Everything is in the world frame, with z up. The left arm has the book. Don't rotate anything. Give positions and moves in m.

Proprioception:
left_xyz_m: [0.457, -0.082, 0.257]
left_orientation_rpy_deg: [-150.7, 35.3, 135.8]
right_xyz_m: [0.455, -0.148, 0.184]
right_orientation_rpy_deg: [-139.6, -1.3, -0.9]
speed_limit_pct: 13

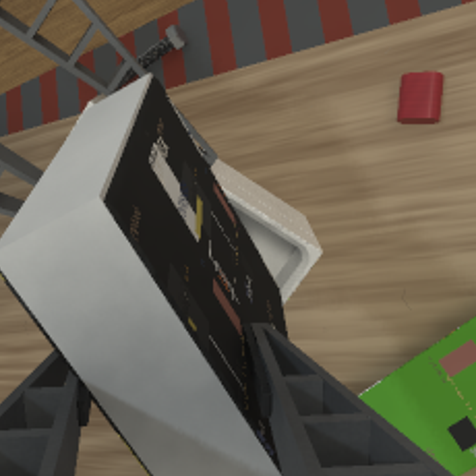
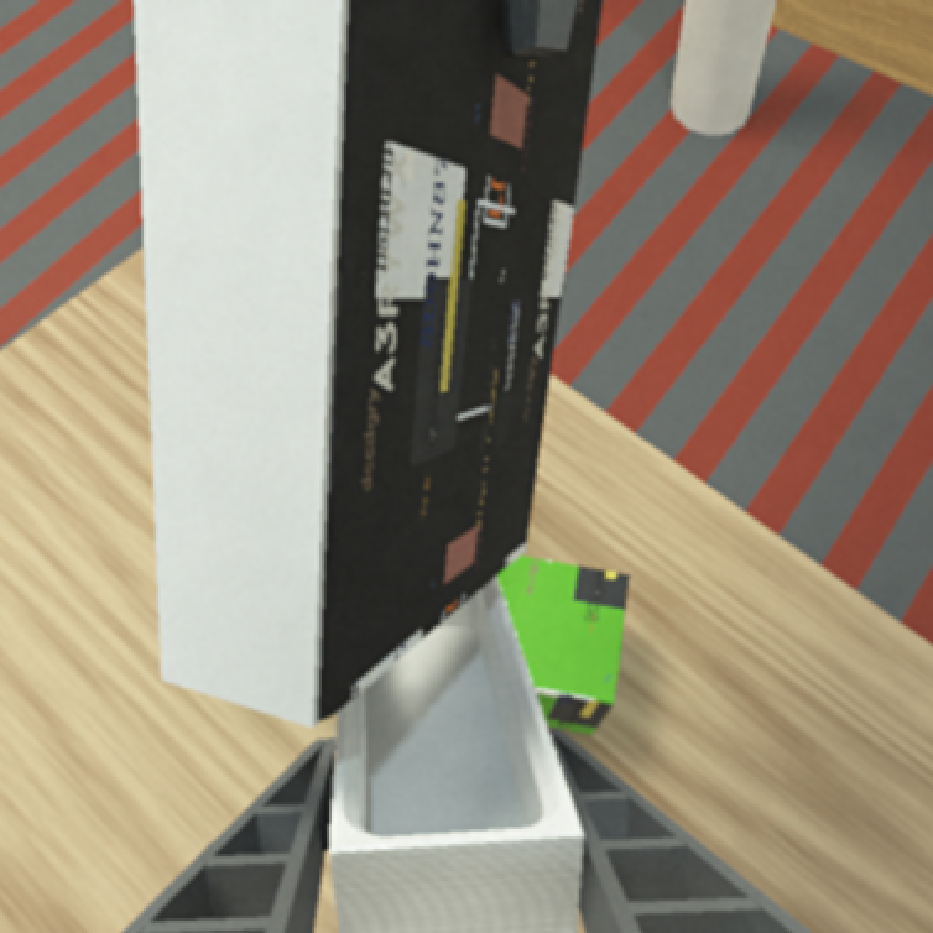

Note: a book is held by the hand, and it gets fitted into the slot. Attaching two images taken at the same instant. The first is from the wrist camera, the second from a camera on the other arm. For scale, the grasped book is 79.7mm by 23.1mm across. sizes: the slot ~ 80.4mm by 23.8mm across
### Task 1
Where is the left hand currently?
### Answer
[0.457, -0.082, 0.257]
